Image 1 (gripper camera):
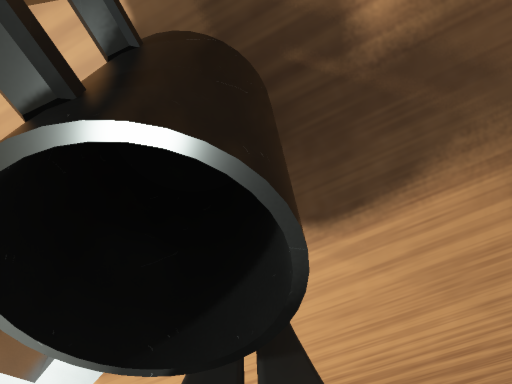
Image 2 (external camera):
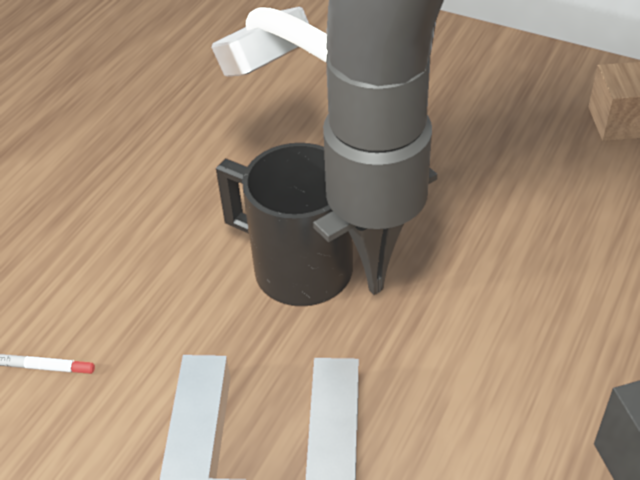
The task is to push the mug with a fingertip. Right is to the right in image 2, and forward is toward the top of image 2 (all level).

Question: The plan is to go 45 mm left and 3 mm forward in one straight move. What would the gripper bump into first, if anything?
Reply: The mug
